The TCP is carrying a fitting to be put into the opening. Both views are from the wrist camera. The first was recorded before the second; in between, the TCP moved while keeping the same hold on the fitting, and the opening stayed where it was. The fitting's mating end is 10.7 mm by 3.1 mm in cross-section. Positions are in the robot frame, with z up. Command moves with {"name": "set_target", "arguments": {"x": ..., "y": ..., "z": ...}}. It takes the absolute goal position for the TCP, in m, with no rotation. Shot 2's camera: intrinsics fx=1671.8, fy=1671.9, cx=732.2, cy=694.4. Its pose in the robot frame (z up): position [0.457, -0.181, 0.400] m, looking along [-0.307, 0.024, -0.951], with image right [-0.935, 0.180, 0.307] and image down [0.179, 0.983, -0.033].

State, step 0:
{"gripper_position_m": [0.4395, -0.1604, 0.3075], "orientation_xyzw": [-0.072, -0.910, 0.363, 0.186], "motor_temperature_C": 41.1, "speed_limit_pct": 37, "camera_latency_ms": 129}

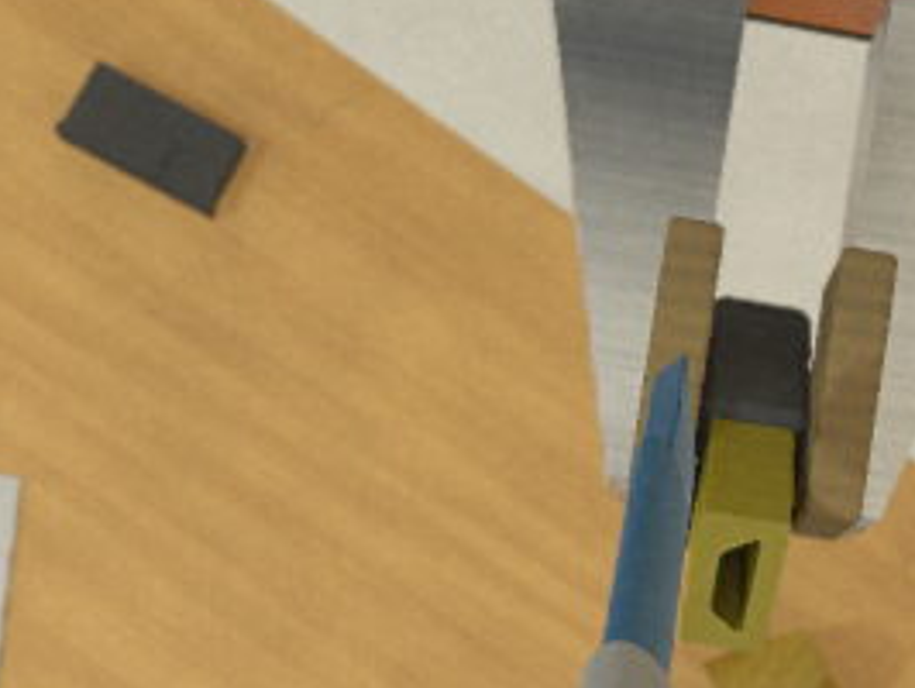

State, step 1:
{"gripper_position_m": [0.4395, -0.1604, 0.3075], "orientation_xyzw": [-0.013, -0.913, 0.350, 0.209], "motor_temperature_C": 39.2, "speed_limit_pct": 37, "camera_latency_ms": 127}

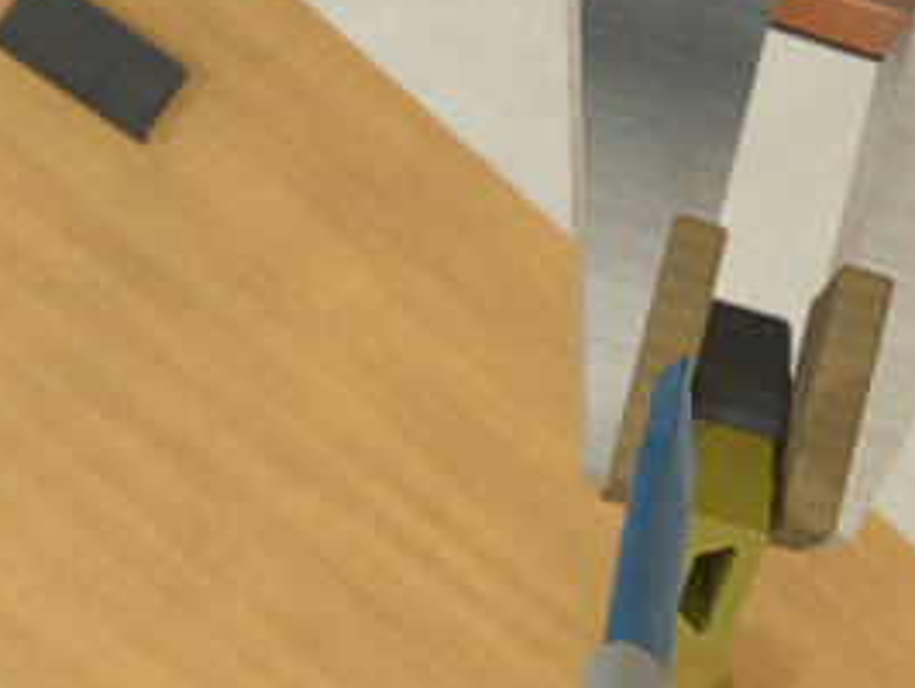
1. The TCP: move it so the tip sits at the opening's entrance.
{"name": "set_target", "arguments": {"x": 0.4347, "y": -0.1457, "z": 0.2912}}
